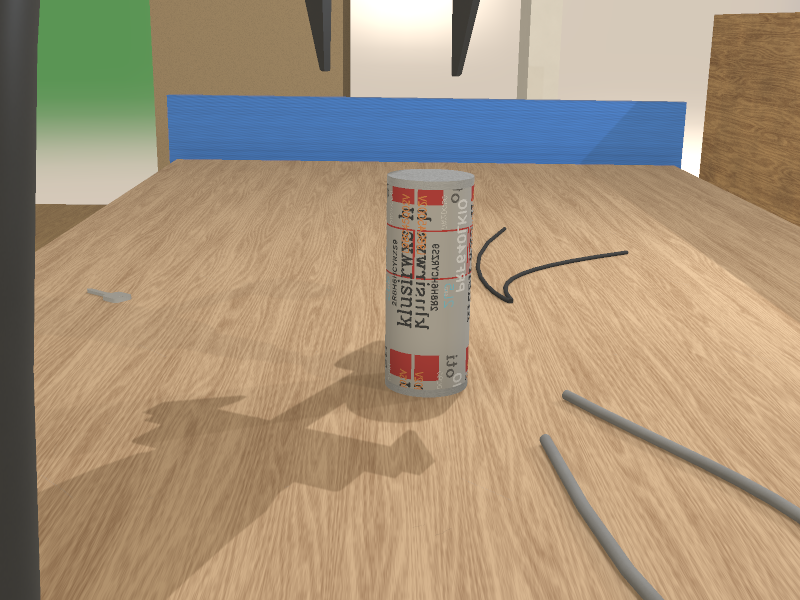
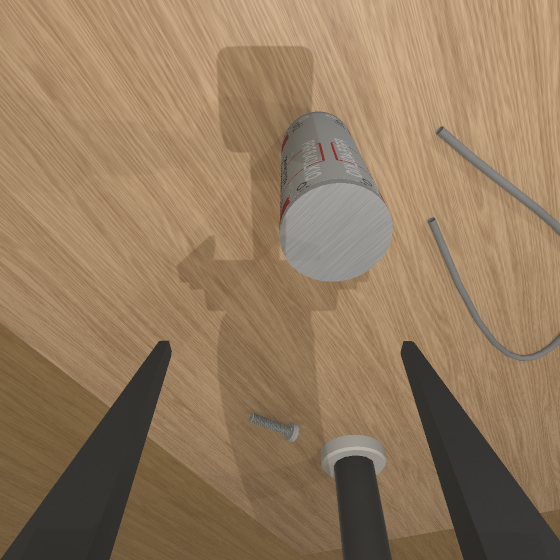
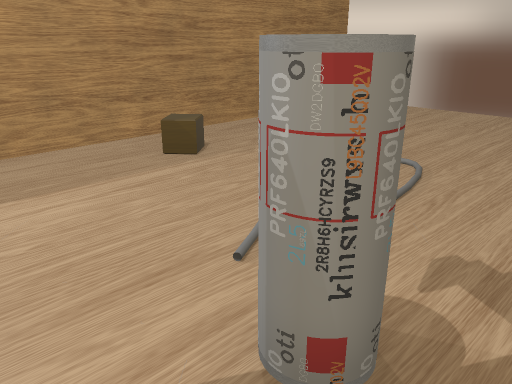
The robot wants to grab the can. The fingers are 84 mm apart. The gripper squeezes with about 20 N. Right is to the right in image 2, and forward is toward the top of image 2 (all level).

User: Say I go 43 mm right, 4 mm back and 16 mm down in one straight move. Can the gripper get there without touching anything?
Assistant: Yes.
